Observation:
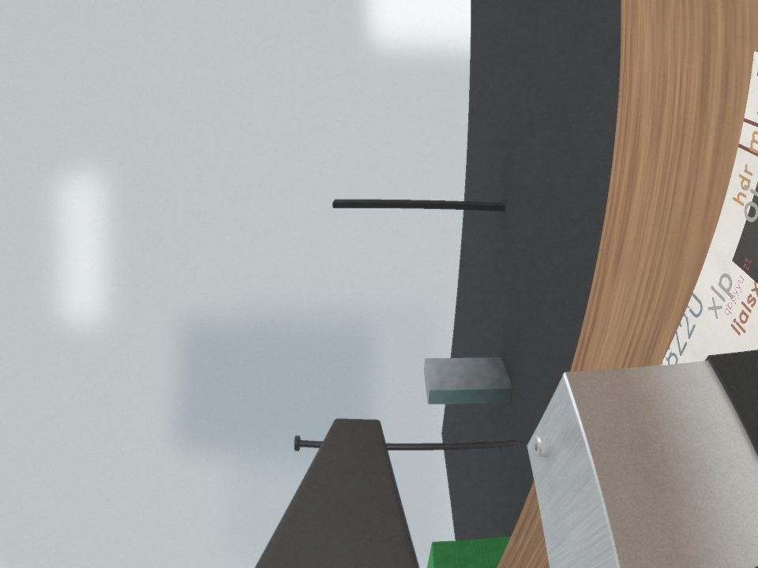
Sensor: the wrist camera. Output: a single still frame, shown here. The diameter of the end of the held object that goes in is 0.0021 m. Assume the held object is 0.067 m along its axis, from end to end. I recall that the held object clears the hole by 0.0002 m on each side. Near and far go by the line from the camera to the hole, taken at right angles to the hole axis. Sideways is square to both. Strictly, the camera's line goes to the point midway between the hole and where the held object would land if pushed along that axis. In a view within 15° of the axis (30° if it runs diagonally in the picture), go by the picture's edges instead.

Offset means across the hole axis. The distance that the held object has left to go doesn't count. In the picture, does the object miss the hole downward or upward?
It misses upward in the picture.

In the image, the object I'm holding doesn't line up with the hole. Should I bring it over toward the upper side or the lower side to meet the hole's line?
lower

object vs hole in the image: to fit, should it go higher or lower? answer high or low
low

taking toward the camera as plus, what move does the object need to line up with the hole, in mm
+2.3 mm

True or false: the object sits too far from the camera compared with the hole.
True
